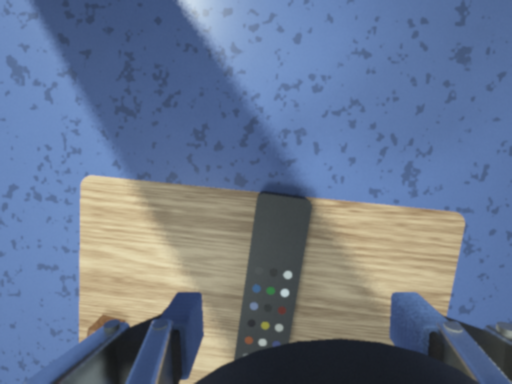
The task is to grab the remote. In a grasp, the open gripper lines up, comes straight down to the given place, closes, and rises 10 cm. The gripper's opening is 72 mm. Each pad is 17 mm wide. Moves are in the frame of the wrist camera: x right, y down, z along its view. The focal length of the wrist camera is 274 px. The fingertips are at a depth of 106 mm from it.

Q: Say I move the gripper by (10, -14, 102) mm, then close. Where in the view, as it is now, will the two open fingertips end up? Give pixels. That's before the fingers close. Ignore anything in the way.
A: (241, 237) and (337, 236)

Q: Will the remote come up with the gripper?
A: No
